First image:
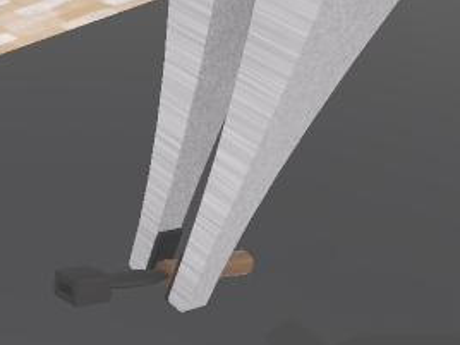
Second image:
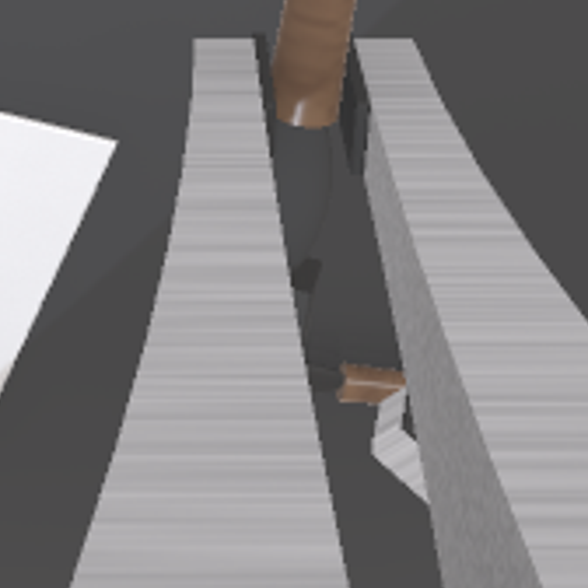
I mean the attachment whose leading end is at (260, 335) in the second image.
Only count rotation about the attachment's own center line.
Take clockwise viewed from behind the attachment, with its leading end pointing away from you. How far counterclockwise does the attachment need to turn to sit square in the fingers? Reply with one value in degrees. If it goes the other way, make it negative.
17.3
